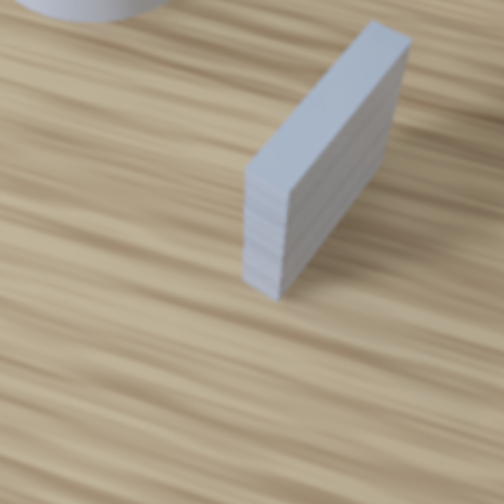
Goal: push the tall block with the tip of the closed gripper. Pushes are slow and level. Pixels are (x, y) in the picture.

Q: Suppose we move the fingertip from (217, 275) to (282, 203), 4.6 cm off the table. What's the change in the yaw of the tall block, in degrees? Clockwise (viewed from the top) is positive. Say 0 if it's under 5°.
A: 0
